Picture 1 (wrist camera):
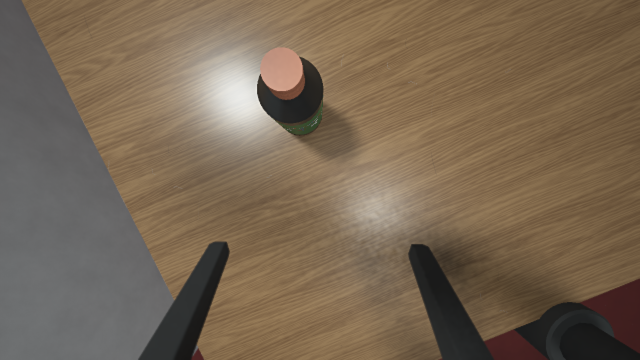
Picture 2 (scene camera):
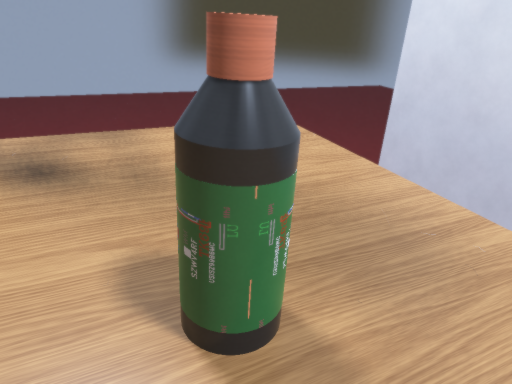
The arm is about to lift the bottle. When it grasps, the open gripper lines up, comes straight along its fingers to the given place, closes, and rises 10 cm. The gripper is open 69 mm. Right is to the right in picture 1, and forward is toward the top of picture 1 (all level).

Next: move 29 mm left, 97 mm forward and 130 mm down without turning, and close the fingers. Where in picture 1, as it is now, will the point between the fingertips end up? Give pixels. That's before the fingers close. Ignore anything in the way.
(286, 86)

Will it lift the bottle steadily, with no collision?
Yes

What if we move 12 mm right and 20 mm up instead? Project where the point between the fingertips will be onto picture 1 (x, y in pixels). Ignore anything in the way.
(357, 271)

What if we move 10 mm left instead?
(292, 248)

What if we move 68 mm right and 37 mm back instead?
(492, 340)

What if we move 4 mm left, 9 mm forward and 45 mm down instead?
(311, 203)
